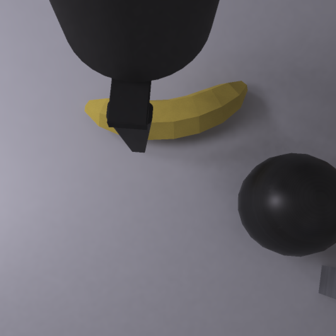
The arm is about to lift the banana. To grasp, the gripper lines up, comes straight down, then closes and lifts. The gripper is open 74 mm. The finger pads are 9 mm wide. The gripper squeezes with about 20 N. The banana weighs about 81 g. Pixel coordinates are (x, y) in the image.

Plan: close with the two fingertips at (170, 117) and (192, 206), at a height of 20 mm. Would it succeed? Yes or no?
No
